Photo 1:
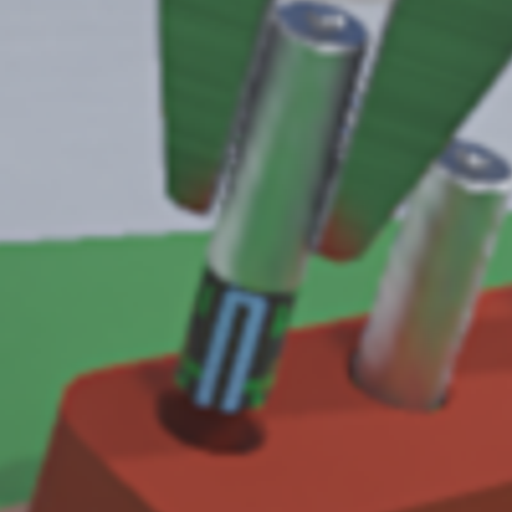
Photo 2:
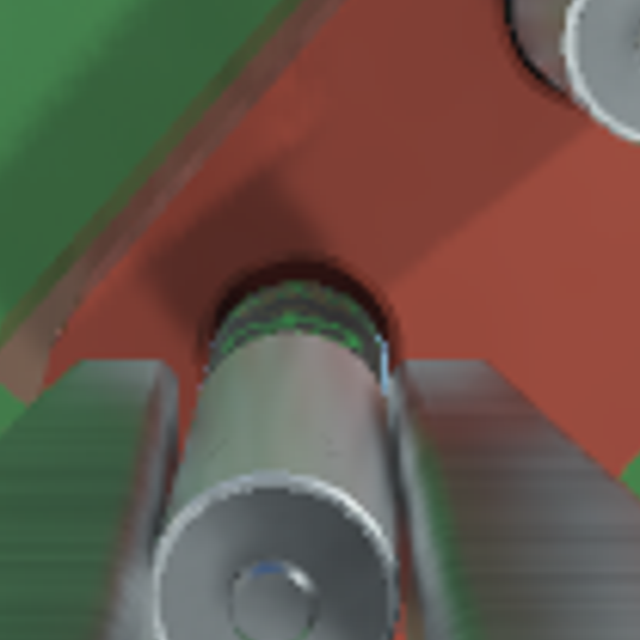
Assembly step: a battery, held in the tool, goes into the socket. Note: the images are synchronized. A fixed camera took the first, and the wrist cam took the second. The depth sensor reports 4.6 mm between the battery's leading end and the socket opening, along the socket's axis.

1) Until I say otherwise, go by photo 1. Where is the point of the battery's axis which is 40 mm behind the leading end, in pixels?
(313, 57)
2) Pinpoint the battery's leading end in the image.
(221, 385)
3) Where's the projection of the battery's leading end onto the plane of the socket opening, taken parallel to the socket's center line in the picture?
(210, 421)
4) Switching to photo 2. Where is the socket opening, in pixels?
(299, 353)
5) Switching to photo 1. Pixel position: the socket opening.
(210, 421)
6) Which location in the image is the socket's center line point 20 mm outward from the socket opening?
(260, 261)
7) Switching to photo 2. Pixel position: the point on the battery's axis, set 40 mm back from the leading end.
(276, 571)
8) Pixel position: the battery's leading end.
(299, 369)
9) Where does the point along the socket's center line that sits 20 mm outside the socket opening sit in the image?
(299, 429)
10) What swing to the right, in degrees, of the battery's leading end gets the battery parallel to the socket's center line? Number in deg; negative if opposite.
-1
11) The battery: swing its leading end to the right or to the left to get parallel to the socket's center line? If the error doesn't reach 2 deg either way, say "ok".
ok
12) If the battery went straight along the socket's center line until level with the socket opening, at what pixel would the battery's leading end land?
(299, 353)
